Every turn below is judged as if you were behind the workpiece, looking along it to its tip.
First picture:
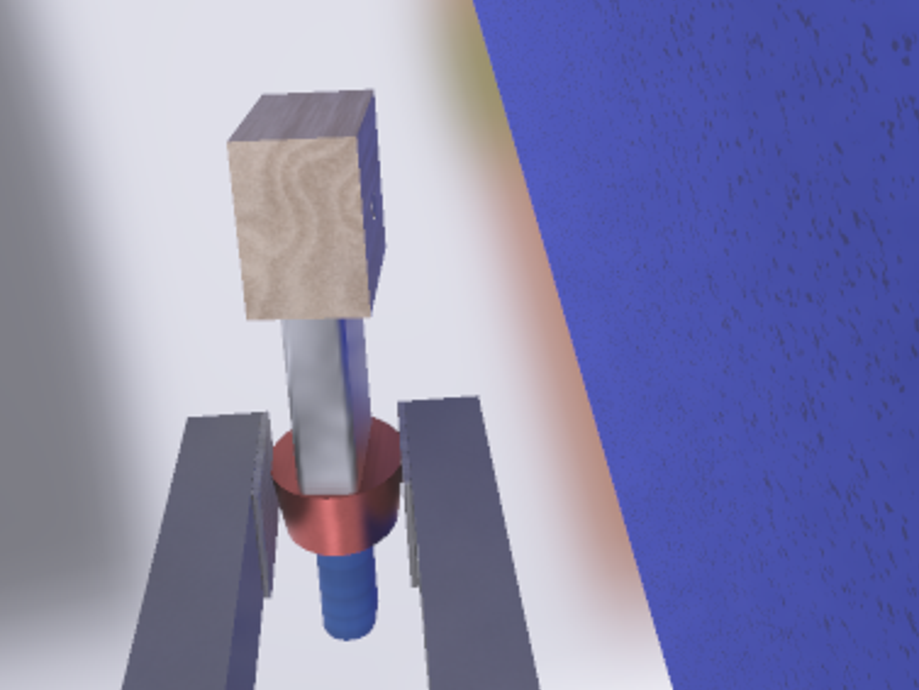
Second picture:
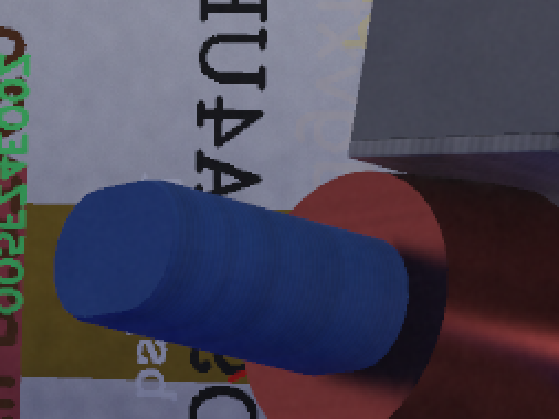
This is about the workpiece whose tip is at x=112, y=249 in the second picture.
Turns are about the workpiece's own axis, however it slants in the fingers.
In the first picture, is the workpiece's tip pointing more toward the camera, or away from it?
Away

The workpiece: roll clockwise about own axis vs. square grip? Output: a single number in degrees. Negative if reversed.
7
